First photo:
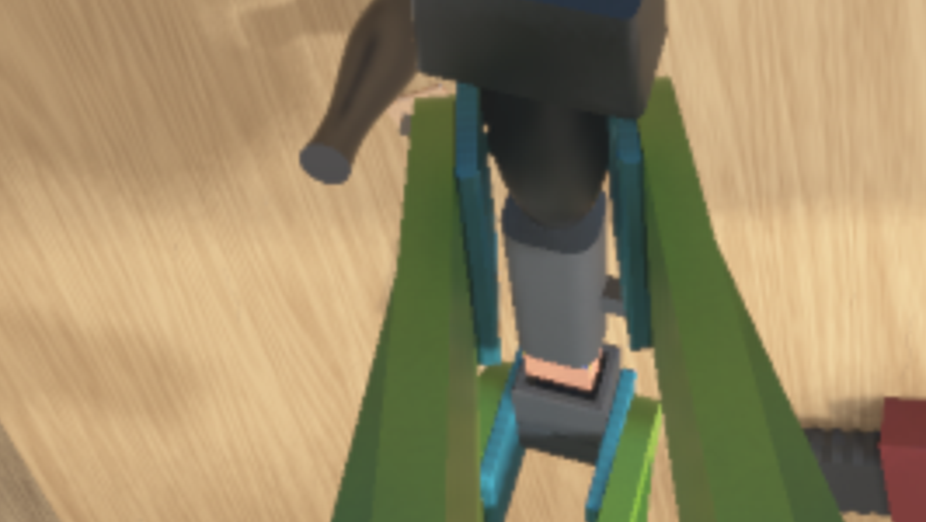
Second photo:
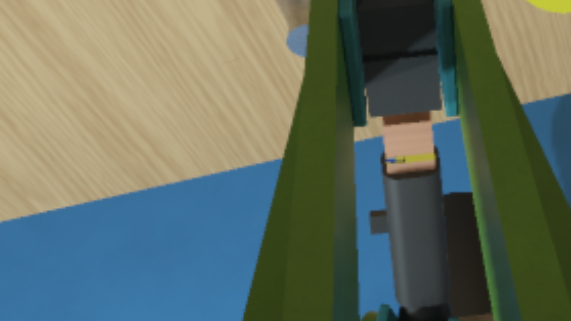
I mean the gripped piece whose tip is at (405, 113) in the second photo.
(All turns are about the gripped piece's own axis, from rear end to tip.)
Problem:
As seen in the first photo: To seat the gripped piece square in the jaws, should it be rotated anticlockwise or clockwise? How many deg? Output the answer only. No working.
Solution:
anticlockwise, 20°

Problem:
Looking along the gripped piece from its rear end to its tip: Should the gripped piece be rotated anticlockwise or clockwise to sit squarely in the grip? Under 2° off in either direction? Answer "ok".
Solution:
anticlockwise

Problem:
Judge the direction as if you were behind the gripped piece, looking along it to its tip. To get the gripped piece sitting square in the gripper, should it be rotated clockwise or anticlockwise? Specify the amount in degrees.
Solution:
anticlockwise, 20°

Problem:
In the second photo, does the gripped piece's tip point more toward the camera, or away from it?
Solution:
toward

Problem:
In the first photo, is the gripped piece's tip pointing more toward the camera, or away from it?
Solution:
away

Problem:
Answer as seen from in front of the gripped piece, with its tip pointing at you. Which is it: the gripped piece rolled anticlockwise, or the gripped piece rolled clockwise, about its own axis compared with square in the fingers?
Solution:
anticlockwise
